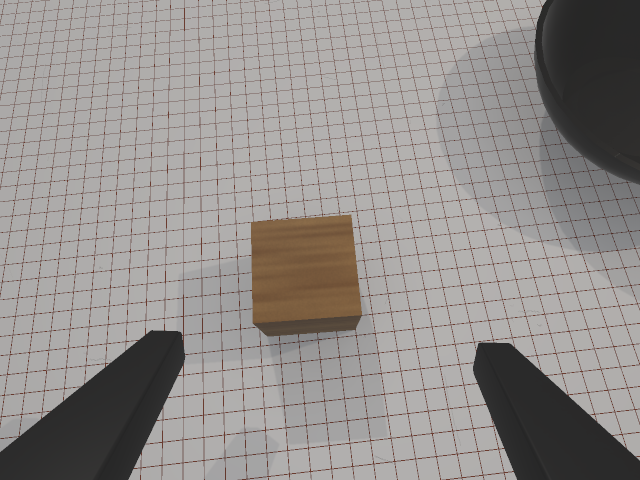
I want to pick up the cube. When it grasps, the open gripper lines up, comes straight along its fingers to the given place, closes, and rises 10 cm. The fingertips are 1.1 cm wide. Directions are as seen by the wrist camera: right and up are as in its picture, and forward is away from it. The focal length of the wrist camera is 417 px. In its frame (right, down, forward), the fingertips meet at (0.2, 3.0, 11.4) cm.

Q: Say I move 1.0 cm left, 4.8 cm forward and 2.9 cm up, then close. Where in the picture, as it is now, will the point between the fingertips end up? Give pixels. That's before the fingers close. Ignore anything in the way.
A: (299, 243)

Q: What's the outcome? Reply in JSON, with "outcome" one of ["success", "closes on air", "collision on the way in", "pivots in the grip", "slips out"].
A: {"outcome": "success"}

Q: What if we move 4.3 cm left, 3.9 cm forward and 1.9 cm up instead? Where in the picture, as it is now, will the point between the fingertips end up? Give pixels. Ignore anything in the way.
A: (209, 270)

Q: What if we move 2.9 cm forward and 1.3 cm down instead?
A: (326, 366)

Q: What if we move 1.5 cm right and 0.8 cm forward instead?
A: (380, 343)

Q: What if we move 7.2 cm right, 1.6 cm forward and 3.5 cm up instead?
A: (559, 226)

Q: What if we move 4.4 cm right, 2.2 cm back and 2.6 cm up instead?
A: (529, 260)

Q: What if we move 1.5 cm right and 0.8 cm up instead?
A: (384, 321)

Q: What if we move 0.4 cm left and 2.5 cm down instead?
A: (312, 439)

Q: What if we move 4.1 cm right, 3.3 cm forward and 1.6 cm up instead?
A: (443, 279)
